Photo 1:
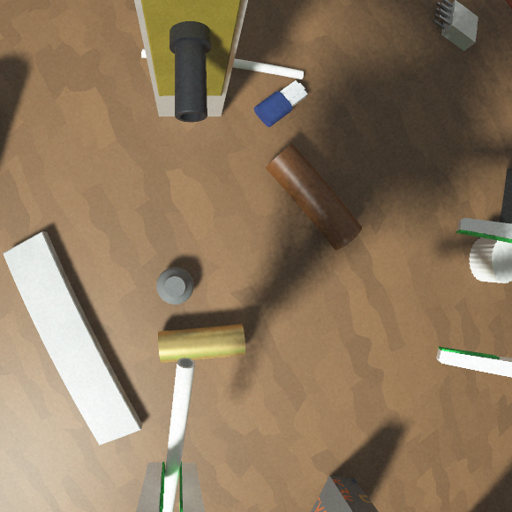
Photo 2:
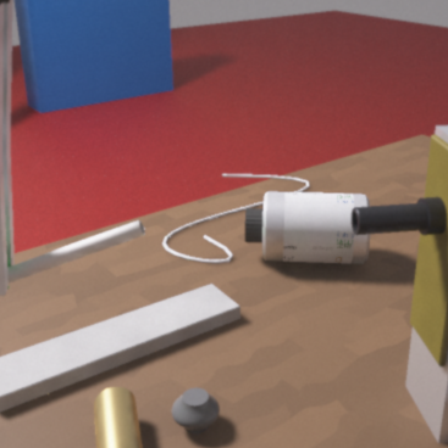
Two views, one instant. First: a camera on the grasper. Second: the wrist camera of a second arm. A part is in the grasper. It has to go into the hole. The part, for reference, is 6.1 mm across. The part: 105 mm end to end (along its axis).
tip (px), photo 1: x=186, y=363
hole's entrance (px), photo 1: x=191, y=117
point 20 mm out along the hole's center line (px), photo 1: x=191, y=173
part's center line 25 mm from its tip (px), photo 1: x=179, y=416
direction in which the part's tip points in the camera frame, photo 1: [0.09, -0.93, -0.34]
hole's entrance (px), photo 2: x=354, y=221
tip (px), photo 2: x=142, y=227
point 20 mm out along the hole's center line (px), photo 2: x=305, y=224
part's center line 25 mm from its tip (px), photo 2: x=81, y=249
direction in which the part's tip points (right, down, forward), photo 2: [0.94, -0.33, -0.08]
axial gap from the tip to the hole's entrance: 83 mm
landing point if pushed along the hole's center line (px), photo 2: x=353, y=213
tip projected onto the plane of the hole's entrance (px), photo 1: x=186, y=114
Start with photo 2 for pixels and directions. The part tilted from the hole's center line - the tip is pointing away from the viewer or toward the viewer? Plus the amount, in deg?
14 degrees toward
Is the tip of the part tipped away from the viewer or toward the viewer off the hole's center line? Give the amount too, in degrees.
14 degrees toward
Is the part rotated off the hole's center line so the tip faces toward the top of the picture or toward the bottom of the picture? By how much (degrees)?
15 degrees up
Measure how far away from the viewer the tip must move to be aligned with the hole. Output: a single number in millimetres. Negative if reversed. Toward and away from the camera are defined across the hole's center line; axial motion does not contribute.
0
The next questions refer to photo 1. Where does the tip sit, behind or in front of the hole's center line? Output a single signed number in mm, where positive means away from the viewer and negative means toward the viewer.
-3
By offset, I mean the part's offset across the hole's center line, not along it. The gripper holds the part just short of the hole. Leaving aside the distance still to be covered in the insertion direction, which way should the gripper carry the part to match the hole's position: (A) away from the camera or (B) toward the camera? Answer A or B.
A
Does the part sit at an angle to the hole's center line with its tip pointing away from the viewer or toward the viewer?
toward
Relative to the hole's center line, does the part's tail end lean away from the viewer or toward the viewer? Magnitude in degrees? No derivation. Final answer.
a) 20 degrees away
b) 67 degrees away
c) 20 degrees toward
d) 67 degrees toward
a
